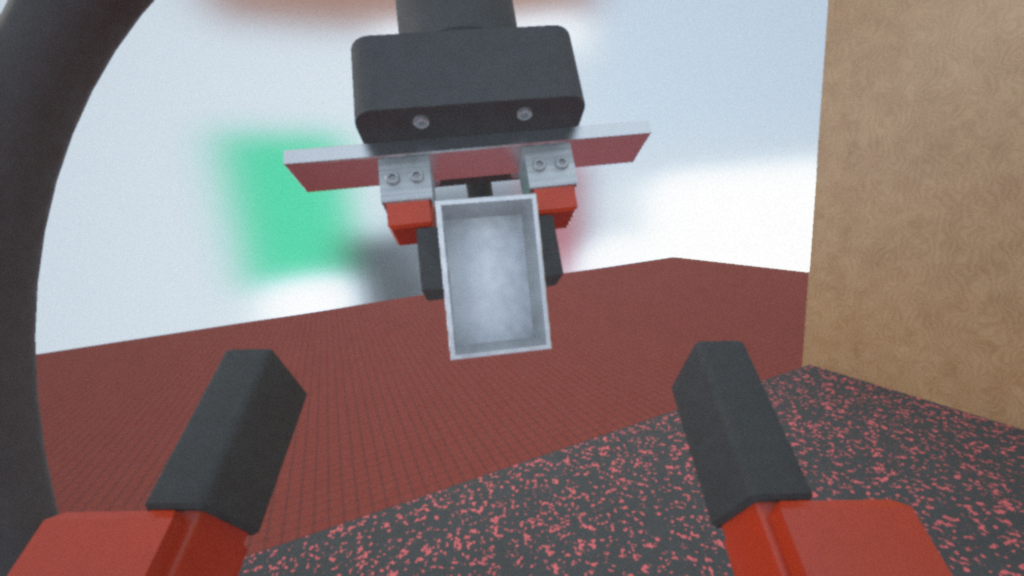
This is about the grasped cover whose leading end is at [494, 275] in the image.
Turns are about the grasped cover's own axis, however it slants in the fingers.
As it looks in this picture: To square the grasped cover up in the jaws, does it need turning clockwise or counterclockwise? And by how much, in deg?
1.3 deg counterclockwise
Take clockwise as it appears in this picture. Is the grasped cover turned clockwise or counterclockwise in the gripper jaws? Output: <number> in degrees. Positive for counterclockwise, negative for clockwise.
-1.3
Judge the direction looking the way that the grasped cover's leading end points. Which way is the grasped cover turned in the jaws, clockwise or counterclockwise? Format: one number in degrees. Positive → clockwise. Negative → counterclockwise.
-1.3
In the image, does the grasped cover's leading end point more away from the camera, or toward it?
toward
